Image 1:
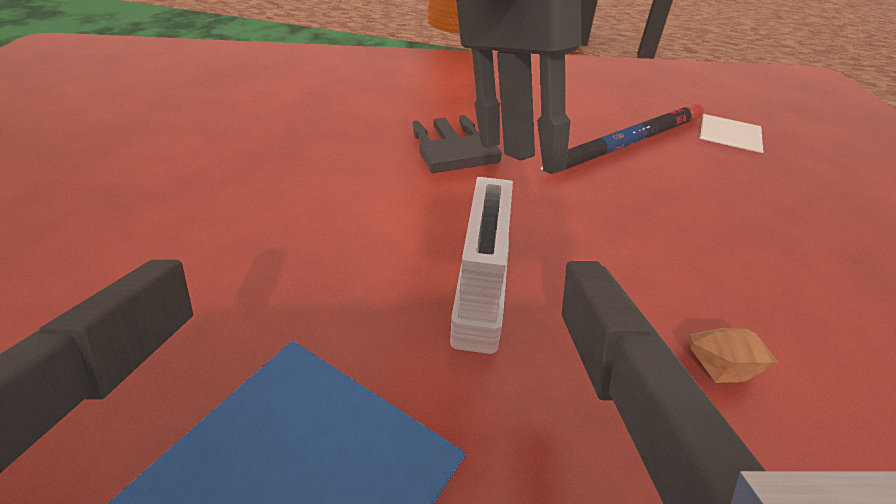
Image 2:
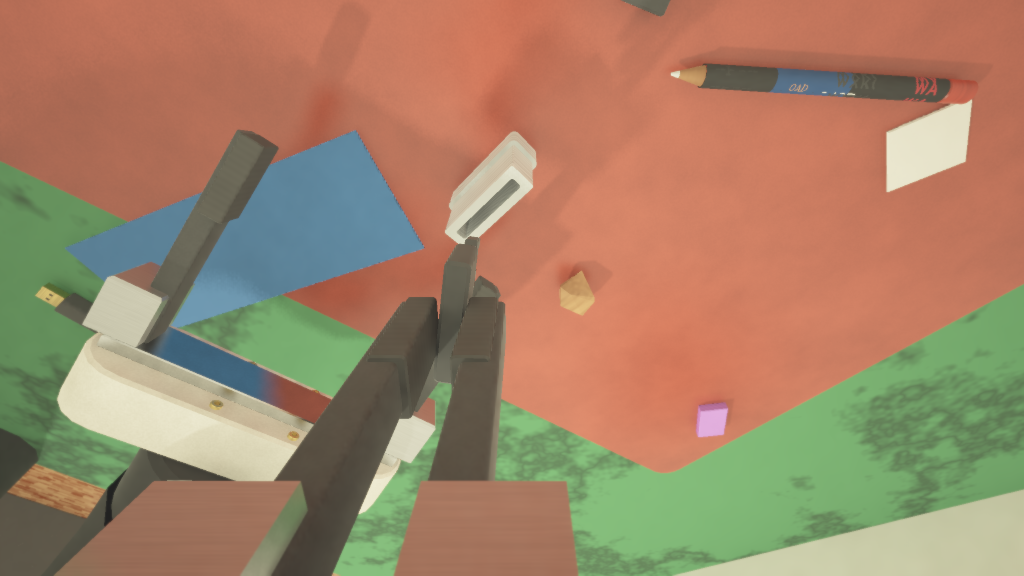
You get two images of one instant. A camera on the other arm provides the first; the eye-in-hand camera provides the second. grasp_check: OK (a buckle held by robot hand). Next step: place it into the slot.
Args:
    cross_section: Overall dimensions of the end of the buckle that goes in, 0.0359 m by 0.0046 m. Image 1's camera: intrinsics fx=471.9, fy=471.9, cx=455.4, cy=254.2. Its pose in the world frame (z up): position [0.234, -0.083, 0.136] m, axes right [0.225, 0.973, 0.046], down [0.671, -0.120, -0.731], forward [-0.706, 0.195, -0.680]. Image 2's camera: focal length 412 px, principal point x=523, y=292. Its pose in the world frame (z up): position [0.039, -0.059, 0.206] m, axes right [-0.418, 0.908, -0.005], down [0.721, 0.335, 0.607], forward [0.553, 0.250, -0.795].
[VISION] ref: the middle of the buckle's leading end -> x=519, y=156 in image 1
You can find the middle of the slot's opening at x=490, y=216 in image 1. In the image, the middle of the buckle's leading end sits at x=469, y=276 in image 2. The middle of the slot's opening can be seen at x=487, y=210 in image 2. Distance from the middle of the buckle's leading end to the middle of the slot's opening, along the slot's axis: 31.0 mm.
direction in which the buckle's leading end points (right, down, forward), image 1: [0.12, 0.86, 0.49]

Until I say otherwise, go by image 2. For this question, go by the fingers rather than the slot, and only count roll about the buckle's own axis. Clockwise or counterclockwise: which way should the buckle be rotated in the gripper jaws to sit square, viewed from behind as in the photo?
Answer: Counterclockwise

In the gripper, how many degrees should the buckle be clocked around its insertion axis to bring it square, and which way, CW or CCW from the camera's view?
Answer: 9° CCW

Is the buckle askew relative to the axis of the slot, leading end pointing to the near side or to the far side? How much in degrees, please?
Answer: far side, 16 deg

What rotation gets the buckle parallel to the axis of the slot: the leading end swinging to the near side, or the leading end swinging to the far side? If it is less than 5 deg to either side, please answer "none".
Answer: near side
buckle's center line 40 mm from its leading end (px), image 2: x=454, y=317

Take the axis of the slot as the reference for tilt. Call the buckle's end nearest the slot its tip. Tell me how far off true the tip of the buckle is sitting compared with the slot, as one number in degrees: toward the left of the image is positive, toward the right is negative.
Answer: -3°

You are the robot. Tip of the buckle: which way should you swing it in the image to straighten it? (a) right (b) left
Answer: b
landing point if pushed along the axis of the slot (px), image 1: x=505, y=245
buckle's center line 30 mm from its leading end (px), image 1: x=512, y=29

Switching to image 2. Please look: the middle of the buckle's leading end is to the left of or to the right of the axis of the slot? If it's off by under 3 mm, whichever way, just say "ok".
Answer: ok

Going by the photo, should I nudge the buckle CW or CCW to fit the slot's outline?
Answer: Nudge it 36° CW.

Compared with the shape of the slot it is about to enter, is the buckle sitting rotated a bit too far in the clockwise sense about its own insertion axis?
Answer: No

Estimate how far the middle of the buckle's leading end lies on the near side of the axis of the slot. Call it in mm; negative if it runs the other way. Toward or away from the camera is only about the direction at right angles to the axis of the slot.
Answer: -14

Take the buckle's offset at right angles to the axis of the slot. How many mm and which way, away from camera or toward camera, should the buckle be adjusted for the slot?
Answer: 14 mm toward the camera.
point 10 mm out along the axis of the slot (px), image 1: x=493, y=190
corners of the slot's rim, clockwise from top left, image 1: x=486, y=183, x=501, y=185, x=493, y=255, x=475, y=252
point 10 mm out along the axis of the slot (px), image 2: x=485, y=220
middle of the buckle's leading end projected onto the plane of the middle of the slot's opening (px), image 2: x=477, y=237
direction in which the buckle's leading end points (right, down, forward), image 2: [0.00, -0.36, 0.93]
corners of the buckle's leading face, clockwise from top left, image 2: x=468, y=235, x=480, y=237, x=470, y=313, x=459, y=311

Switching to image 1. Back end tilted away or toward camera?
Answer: away

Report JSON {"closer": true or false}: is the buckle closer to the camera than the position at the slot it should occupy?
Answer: {"closer": true}

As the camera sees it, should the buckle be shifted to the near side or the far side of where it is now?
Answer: the far side
